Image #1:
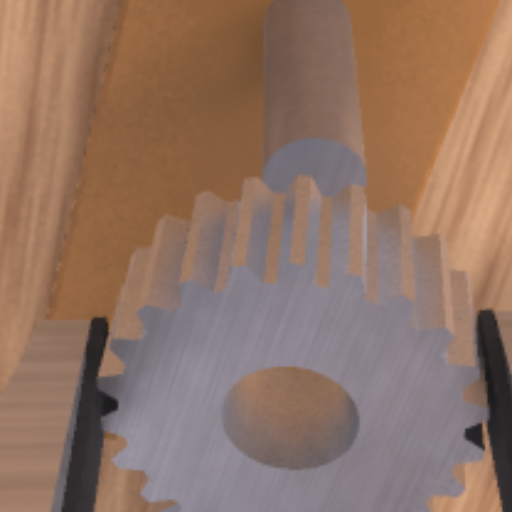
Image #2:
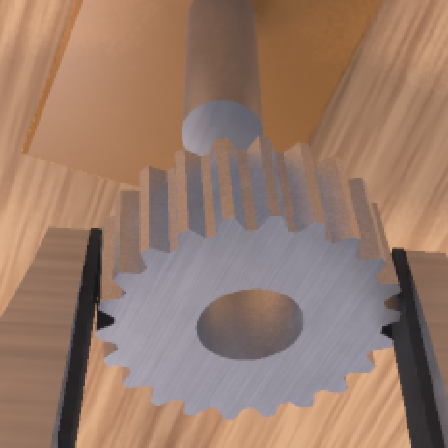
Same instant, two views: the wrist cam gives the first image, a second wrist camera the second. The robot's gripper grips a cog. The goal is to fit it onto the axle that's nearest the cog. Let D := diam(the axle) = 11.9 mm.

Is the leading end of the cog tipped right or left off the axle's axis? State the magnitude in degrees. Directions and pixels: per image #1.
4 degrees right

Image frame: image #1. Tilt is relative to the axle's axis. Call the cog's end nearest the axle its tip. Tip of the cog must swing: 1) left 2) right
1

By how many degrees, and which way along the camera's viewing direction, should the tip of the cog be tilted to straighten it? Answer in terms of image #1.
4° toward the camera

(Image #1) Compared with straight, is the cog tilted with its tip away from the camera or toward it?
It's tilted with its tip away from the camera.
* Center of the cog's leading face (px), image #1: [297, 322]
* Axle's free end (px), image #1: [314, 179]
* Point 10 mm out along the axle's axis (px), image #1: [317, 241]
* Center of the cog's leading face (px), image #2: [241, 241]
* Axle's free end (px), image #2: [222, 133]
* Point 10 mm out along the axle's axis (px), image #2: [222, 180]
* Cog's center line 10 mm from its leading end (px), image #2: [248, 308]
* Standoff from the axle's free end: 21.2 mm
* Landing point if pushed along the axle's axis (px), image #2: [238, 135]
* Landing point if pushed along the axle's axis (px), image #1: [293, 179]
